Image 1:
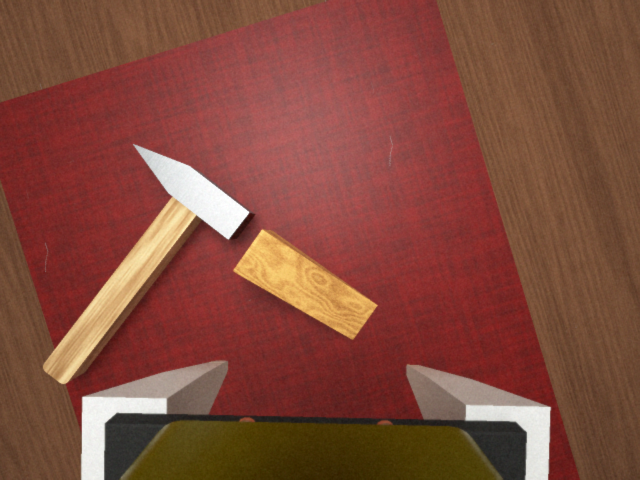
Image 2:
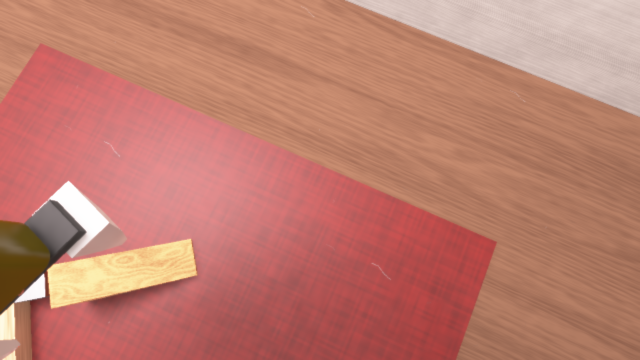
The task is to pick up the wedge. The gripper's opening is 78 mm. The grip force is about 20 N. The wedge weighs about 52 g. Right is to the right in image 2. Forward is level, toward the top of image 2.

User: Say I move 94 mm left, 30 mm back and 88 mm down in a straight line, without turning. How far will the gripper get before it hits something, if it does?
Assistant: About 121 mm
